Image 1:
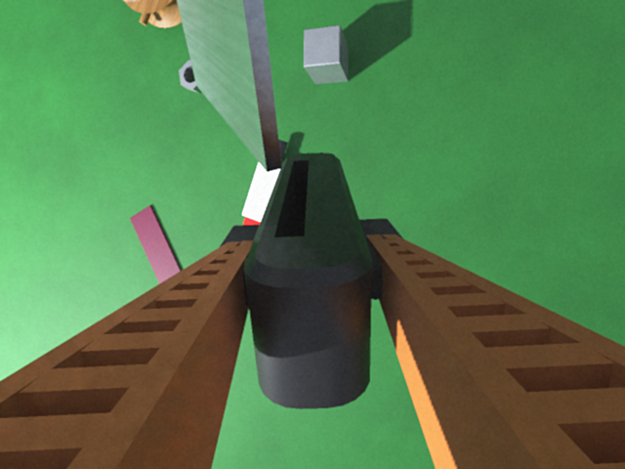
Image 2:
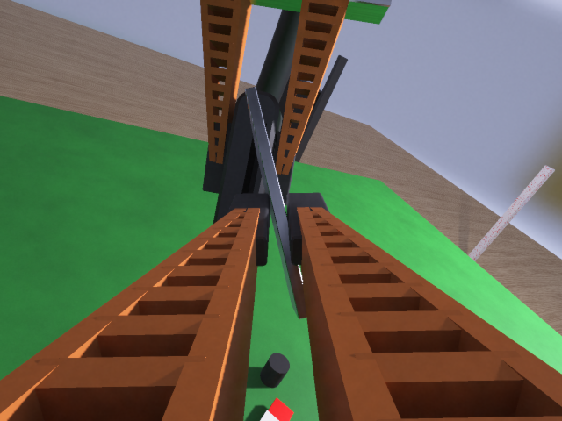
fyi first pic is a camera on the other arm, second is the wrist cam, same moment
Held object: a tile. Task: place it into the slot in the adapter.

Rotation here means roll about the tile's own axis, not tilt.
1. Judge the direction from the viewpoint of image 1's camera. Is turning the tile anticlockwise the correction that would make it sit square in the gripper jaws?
no
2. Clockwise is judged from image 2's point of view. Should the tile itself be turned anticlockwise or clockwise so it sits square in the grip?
clockwise
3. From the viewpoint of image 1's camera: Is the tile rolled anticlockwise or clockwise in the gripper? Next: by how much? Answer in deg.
anticlockwise, 12.4°
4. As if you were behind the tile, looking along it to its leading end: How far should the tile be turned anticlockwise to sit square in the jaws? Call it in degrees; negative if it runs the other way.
-12.4
